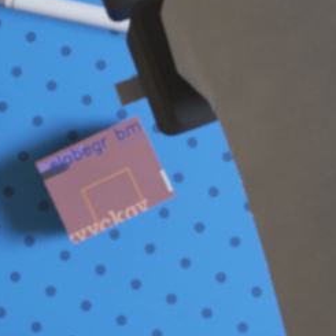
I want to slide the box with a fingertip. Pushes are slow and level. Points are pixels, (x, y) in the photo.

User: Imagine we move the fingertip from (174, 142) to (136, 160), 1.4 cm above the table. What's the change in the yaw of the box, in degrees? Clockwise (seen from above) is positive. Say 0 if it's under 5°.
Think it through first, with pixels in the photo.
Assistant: In the photo, it goes mostly left.
The center of mass is at (105, 178).
The push's line passes through the center of mass.
Pushing left, through the center of mass, slides it with almost no turn.
Answer: 0
